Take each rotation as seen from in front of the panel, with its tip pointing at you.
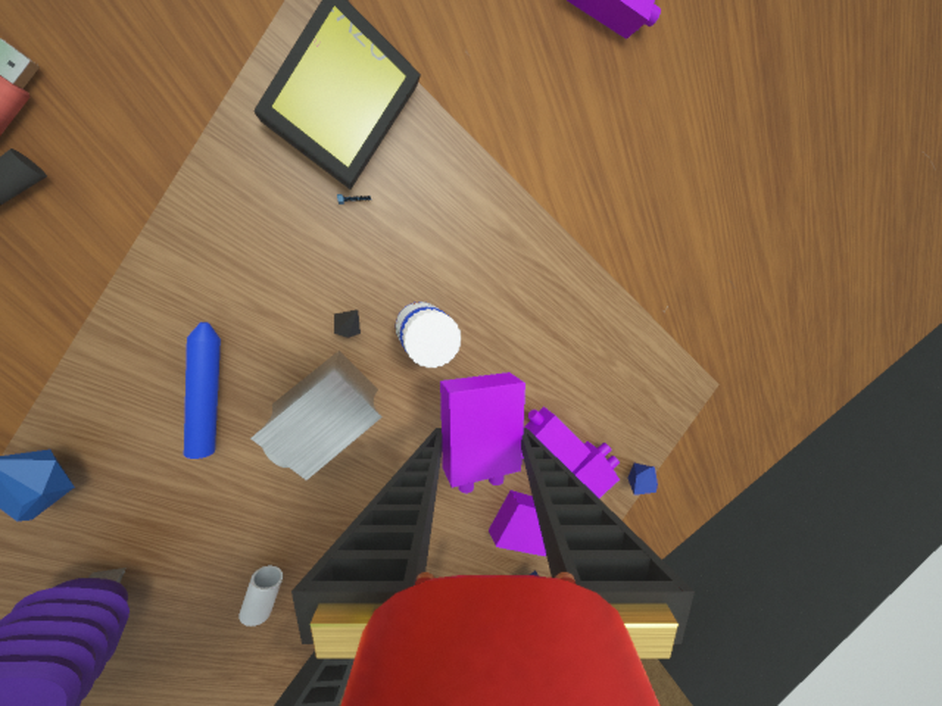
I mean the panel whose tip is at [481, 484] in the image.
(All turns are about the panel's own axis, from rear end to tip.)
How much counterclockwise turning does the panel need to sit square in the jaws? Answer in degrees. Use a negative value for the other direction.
20.1
